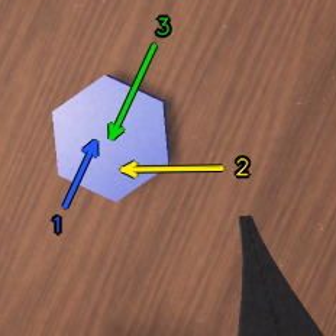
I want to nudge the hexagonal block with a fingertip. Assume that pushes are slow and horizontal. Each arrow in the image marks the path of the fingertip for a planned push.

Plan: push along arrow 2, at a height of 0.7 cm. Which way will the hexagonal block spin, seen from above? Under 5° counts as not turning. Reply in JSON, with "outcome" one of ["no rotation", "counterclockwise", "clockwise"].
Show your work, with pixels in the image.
The push goes from [221, 168] to [123, 169].
In the image, it goes mostly left.
The center of mass is at [112, 137].
The push's line passes below the center of mass.
Pushing left, below the center of mass, turns it clockwise.
Answer: {"outcome": "clockwise"}
